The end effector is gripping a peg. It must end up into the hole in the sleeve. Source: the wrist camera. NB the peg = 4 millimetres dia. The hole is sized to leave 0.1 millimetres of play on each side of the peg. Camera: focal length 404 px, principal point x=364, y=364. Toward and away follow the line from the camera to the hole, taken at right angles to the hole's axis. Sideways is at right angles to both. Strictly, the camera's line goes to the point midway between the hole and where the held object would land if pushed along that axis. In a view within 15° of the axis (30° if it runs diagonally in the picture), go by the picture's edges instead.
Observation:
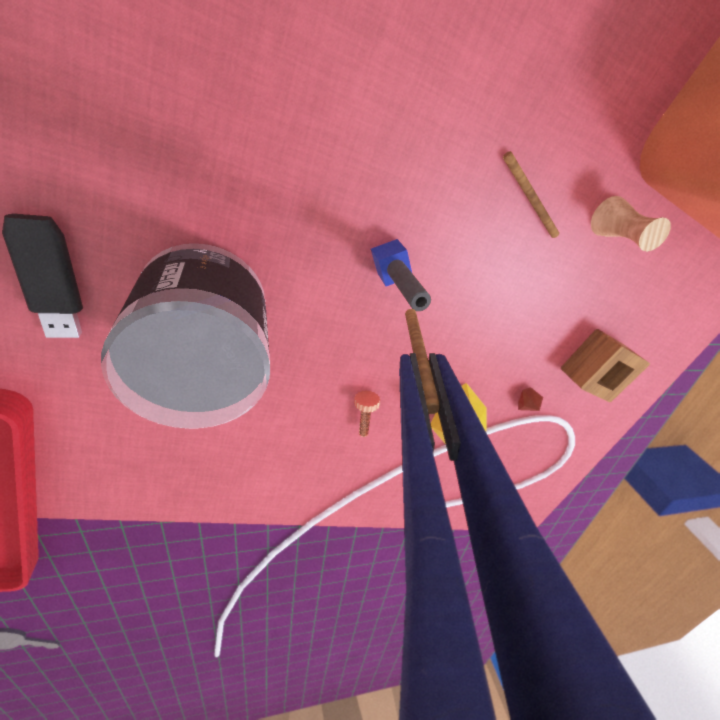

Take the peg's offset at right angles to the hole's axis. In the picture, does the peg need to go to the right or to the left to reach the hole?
It needs to go to the right.
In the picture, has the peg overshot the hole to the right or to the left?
It has overshot to the left.
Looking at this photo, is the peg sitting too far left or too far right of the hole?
It's sitting too far left.
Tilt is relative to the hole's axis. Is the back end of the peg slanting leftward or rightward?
It slants leftward.
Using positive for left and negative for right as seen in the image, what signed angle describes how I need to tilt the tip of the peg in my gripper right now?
10°
